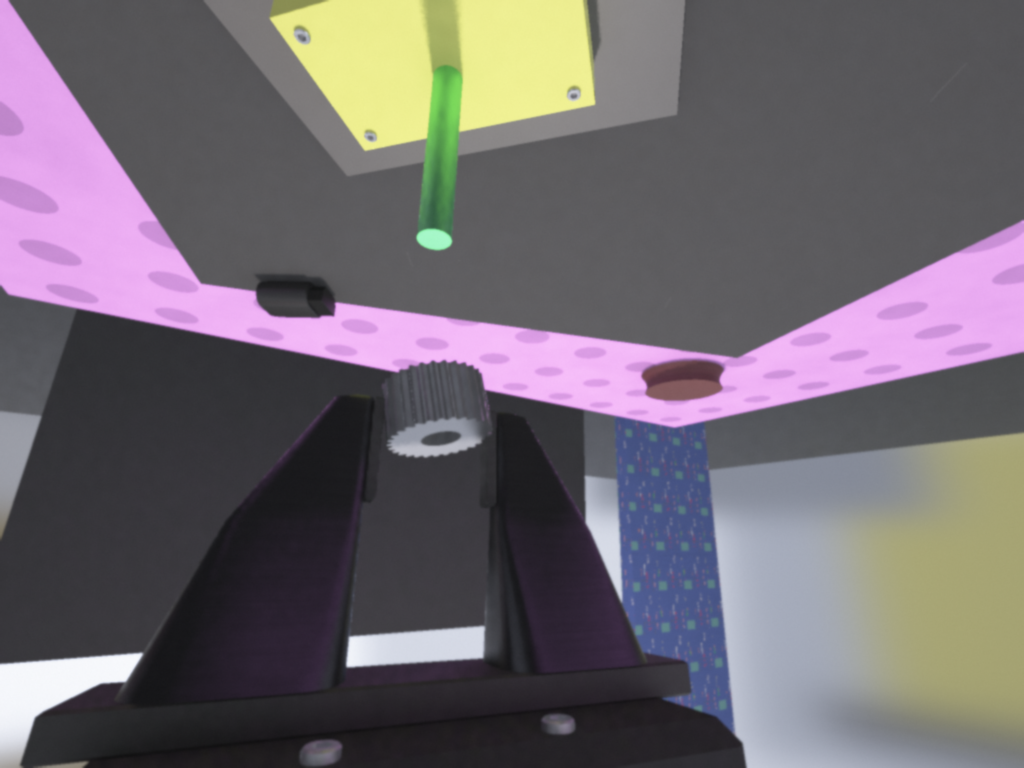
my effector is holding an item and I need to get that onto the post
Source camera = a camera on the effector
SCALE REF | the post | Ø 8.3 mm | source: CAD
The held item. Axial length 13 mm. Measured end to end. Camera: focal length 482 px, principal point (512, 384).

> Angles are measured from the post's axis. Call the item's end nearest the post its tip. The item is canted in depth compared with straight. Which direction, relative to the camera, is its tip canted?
Away from the camera
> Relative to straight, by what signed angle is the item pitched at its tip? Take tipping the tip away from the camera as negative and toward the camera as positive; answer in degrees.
-10°
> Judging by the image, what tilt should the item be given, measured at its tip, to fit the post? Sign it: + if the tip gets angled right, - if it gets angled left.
11°
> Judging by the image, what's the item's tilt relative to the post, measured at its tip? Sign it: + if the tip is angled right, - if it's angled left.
-11°
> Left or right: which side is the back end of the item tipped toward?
Right
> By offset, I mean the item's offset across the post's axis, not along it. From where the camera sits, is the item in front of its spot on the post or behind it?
behind
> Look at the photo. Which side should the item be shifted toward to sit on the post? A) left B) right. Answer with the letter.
A
